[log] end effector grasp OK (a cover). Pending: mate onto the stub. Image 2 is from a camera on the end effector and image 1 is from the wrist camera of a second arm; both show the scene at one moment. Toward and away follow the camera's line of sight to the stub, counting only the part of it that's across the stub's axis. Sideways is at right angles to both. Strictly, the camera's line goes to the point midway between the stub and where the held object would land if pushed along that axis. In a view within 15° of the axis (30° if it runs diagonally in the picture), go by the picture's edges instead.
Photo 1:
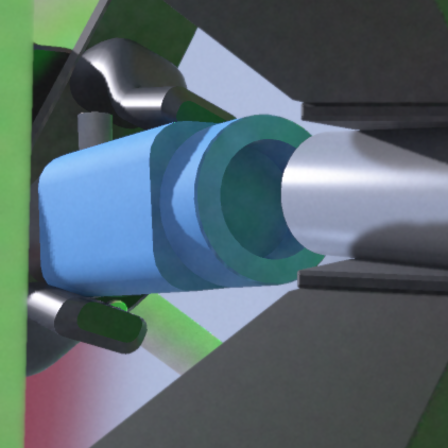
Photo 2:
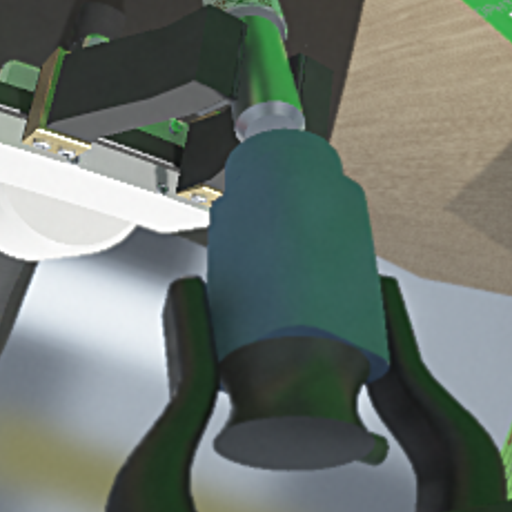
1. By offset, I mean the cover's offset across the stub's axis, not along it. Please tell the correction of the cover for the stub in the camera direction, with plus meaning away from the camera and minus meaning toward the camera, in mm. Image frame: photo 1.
-2.3 mm
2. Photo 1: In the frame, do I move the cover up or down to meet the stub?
up
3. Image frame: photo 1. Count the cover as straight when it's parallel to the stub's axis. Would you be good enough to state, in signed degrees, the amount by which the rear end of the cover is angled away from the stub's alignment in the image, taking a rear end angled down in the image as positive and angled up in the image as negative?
+7°
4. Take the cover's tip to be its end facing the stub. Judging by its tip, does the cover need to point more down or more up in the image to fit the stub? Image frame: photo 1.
down
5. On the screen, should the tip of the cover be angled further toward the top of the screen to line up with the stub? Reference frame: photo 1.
No
